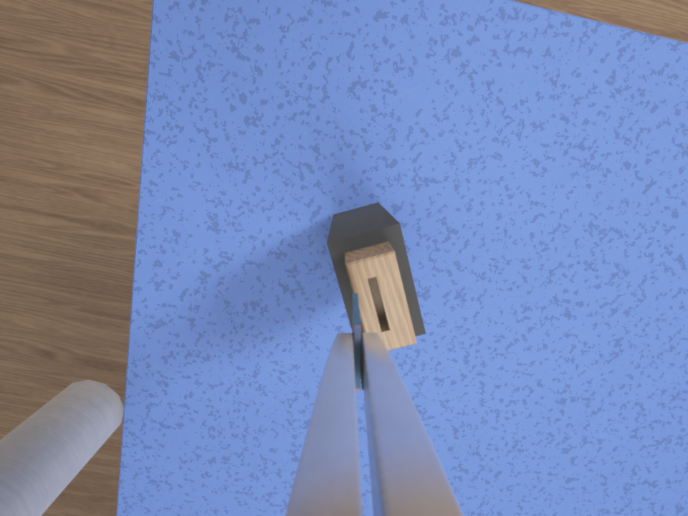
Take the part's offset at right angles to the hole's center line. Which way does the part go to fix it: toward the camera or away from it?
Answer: Toward the camera, 2.0 mm.

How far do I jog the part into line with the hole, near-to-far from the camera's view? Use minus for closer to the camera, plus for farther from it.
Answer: -2.0 mm

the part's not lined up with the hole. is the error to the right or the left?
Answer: to the left

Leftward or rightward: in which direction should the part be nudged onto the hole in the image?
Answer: Rightward

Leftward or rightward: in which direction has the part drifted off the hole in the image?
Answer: Leftward

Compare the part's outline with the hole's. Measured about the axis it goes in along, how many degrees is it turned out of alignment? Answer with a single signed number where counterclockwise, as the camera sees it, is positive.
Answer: -15 degrees

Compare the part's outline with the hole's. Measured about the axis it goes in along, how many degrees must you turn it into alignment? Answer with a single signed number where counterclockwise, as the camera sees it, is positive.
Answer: +15 degrees

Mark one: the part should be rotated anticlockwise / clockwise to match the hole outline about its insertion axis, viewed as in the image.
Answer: anticlockwise
